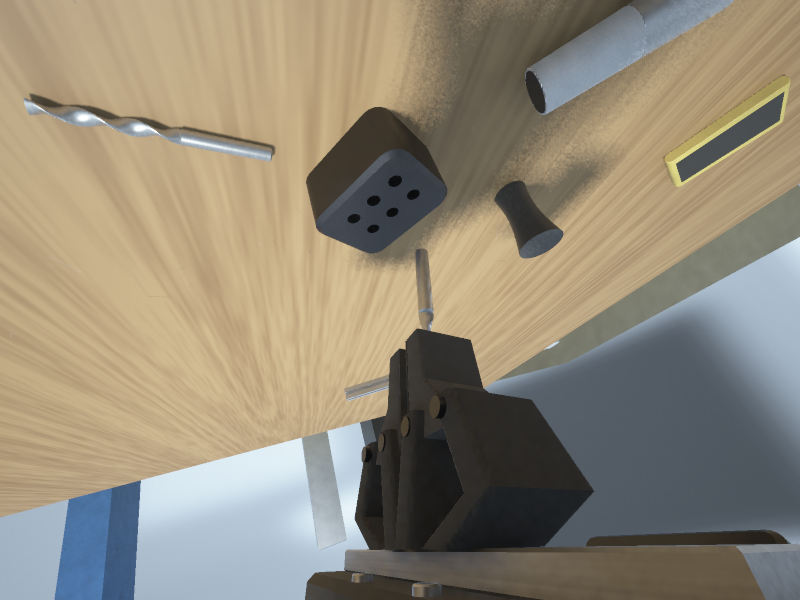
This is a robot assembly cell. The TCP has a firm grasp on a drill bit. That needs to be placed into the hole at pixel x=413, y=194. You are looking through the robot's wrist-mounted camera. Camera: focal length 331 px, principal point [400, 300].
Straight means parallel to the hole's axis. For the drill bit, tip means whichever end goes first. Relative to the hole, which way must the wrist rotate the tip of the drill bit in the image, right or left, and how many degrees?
Left, 12 degrees

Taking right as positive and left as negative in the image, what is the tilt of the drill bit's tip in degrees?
12°

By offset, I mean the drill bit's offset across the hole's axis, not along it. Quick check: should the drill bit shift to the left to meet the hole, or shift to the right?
It should shift to the right.

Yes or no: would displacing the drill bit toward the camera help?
Yes

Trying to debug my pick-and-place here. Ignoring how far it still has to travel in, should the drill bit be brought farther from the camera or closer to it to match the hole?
Closer

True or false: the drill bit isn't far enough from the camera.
False

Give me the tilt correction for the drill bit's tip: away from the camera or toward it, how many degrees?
Toward the camera, 13°
